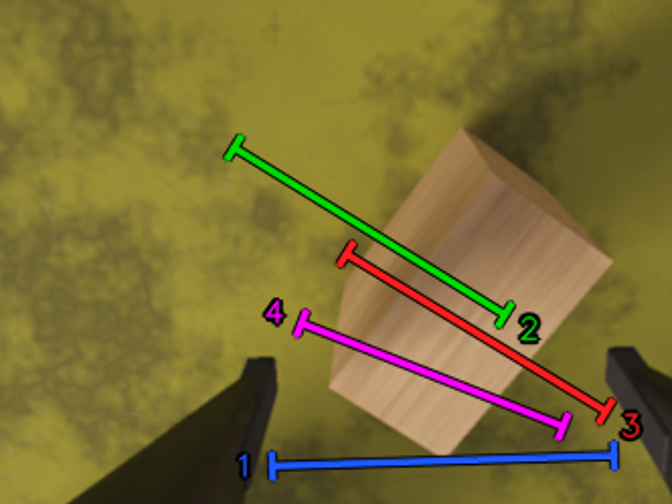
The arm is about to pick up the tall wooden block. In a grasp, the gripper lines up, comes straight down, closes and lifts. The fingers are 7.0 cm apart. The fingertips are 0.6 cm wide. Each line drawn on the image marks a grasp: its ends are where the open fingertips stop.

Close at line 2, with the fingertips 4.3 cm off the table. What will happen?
A finger hits the tall wooden block on the way in.
